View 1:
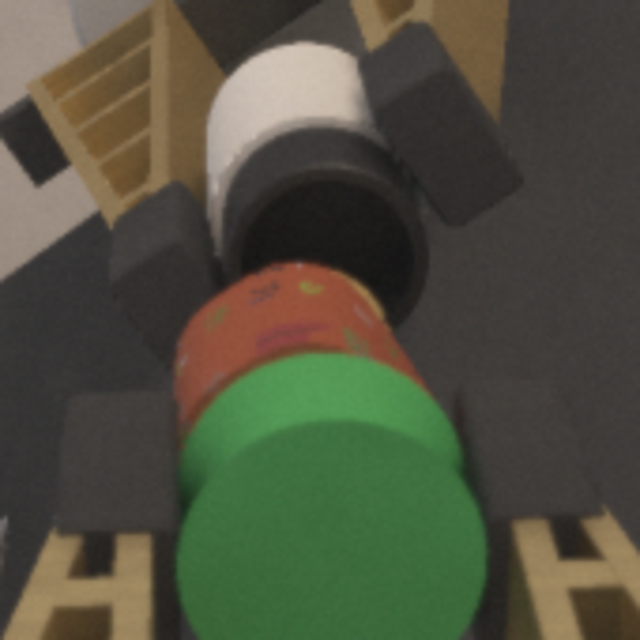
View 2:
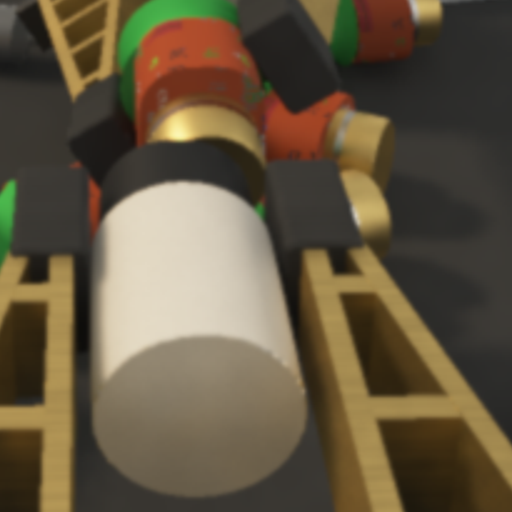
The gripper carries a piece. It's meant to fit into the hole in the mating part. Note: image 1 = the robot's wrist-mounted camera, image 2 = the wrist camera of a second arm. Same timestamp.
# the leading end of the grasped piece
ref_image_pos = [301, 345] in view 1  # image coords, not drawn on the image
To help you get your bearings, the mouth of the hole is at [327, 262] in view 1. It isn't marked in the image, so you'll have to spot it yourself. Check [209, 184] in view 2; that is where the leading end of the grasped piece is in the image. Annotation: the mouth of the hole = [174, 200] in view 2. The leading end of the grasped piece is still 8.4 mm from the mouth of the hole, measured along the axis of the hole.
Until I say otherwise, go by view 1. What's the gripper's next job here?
Shift the piece 4.6 mm right and 5.7 mm towards the camera. Then guide it straight in.

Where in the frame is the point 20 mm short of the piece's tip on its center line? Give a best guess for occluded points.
[314, 434]

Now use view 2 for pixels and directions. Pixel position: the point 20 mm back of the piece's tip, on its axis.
[198, 117]

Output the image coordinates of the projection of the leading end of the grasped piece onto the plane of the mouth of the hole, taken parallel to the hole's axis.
[214, 216]

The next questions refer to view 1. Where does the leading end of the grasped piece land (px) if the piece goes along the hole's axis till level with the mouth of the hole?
[296, 313]
